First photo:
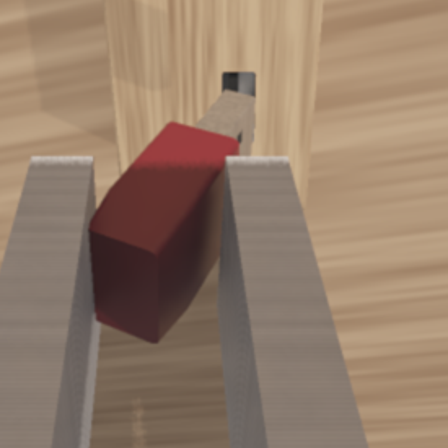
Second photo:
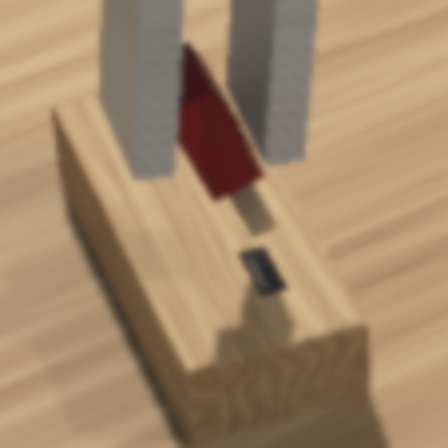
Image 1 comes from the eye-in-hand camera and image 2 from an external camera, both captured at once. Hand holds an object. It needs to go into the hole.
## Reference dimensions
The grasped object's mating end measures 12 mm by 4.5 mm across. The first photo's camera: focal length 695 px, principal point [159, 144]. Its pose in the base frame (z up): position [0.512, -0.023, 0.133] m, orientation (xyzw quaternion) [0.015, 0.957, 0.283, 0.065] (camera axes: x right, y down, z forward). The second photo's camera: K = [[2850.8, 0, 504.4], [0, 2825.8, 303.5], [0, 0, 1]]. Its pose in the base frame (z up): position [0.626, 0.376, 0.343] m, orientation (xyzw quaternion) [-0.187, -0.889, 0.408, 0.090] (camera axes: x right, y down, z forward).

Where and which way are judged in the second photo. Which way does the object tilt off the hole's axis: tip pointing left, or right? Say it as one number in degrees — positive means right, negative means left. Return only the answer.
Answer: 19
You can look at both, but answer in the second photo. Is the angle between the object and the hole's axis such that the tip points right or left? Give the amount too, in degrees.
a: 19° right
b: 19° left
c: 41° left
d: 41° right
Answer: a
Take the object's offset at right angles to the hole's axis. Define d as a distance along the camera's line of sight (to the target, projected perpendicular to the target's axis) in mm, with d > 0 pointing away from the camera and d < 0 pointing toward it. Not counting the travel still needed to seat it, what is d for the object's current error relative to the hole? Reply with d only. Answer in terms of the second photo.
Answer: 2.7
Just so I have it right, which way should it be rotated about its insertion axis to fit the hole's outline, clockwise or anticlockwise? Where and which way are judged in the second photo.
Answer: Anticlockwise
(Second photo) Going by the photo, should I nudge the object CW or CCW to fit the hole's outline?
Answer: Nudge it 3° CCW.
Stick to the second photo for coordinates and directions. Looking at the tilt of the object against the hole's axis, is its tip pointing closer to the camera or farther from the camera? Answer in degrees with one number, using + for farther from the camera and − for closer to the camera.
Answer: 7
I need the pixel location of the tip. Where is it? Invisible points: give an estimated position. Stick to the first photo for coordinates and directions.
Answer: [238, 129]
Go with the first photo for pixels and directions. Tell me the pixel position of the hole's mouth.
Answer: [238, 108]
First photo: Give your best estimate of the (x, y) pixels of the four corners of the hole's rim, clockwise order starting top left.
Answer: [221, 71], [256, 71], [254, 143], [221, 142]
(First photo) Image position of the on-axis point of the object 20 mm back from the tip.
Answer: [174, 216]
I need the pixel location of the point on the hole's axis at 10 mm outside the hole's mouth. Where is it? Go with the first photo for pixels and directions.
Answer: [236, 144]
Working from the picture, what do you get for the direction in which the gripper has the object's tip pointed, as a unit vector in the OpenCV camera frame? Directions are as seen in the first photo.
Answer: [0.45, -0.52, 0.73]
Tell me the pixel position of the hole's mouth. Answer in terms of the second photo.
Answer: [262, 270]
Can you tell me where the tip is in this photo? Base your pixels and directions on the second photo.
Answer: [254, 211]
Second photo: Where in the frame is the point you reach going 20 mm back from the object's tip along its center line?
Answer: [208, 131]
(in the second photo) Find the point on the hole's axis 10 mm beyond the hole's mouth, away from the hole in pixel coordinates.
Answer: [259, 223]
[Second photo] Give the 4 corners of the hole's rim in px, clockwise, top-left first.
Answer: [235, 252], [264, 244], [290, 289], [260, 297]
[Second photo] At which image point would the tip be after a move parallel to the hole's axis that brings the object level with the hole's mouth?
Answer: [258, 260]
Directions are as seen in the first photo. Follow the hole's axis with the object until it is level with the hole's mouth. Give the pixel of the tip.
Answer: [239, 92]
